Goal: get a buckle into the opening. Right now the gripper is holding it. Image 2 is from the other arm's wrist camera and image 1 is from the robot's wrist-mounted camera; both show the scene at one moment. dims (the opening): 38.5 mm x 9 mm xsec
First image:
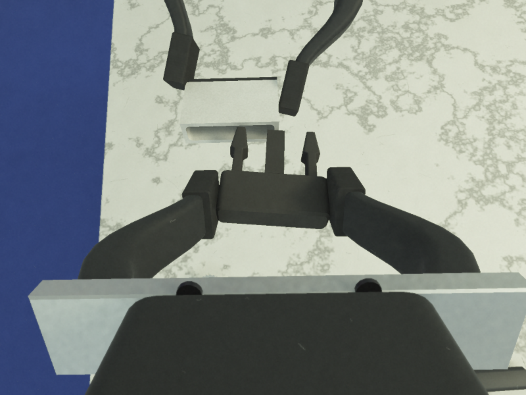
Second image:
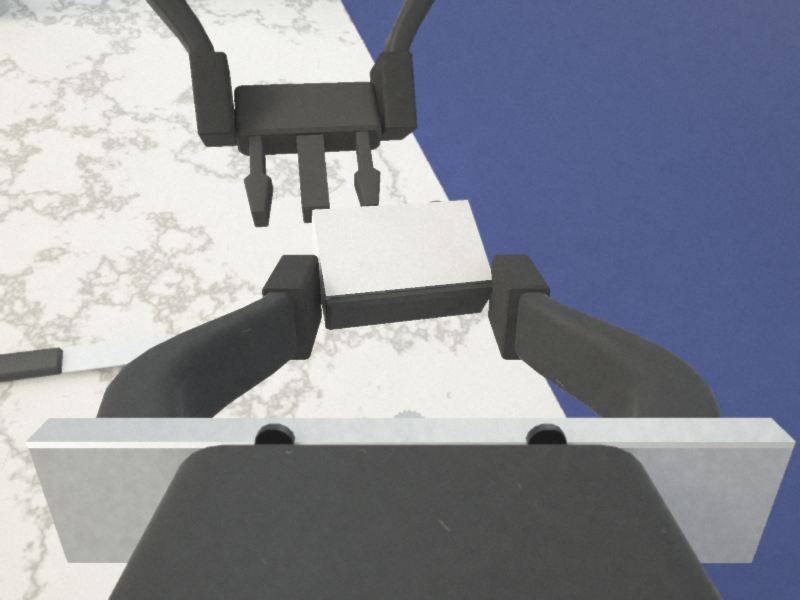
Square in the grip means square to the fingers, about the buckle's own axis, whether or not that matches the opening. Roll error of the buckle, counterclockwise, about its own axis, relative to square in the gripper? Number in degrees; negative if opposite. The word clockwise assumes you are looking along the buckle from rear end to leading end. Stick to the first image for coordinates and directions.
-4.4
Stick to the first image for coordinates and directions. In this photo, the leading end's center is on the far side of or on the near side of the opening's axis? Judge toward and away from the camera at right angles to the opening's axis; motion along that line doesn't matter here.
near side
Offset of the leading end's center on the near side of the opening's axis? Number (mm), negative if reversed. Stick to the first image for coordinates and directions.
1.5
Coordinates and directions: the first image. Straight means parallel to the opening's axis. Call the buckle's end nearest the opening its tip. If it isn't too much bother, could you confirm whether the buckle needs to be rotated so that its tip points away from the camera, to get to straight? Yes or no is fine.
No
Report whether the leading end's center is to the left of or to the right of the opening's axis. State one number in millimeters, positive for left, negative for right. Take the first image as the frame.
-19.6
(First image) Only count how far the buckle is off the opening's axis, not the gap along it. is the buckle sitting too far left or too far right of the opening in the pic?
too far right
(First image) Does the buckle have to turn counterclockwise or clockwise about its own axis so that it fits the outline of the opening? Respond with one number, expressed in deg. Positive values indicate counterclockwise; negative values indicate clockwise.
4.3
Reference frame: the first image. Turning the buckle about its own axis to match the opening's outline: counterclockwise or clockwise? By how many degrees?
4.3° counterclockwise
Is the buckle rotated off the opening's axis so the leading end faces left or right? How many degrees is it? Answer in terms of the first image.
3.4° right
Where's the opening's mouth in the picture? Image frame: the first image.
[230, 132]
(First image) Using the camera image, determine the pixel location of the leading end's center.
[275, 135]
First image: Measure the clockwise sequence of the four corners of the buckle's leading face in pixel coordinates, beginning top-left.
[236, 126], [315, 131], [312, 144], [237, 139]
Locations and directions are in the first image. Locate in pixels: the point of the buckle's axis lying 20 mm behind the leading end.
[274, 170]
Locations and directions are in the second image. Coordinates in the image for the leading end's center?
[316, 215]
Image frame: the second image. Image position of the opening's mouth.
[389, 219]
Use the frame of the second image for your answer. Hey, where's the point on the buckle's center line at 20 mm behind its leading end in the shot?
[311, 156]
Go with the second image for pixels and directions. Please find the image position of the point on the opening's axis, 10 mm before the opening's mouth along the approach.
[382, 191]
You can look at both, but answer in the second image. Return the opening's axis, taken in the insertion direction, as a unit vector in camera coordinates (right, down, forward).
[0.20, 0.86, -0.46]
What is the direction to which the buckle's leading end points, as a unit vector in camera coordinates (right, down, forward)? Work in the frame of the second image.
[0.13, 0.91, -0.40]
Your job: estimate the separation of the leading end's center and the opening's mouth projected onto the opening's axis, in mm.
2.7
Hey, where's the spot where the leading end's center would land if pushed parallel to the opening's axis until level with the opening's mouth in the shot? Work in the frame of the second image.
[317, 223]
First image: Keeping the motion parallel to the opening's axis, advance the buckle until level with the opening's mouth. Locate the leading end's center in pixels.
[275, 131]
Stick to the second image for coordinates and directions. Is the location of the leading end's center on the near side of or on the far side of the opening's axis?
near side
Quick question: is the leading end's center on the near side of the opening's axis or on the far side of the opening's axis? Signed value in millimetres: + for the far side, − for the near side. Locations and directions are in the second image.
-4.3
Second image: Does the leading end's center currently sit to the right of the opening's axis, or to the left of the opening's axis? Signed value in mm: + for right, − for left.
-19.2
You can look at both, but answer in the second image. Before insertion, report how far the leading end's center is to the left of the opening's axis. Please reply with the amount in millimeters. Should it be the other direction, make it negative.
19.2
